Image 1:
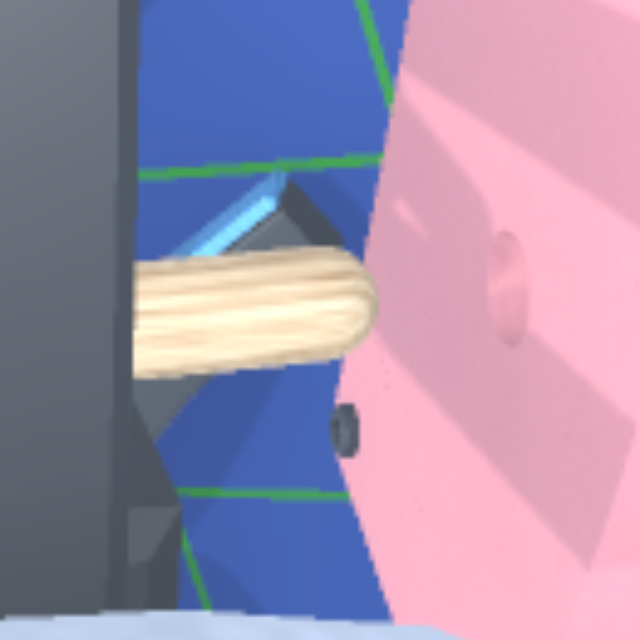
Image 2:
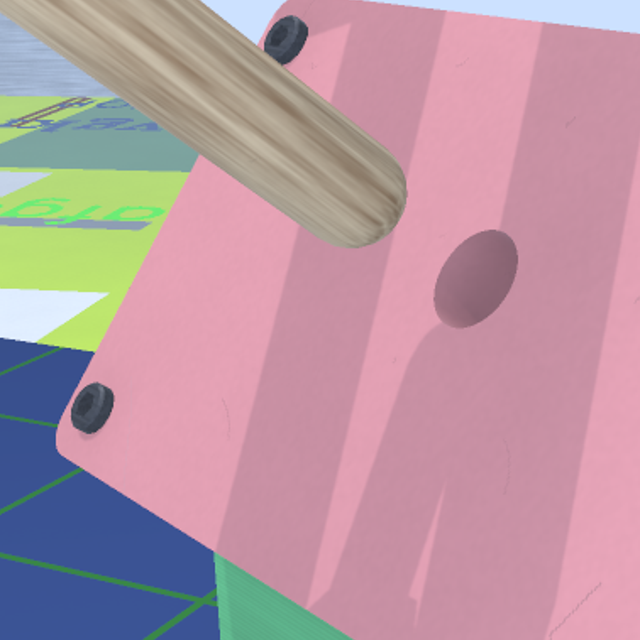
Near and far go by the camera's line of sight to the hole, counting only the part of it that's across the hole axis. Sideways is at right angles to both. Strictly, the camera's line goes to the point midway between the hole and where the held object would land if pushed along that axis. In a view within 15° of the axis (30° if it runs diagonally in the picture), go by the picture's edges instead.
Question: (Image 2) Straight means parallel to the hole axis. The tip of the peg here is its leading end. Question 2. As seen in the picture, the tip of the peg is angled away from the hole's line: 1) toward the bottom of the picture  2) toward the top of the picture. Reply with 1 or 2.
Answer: 1

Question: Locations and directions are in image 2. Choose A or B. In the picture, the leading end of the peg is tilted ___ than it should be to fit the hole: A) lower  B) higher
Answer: A

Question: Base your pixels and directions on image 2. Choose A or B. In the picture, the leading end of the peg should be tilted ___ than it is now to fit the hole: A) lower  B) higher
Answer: B
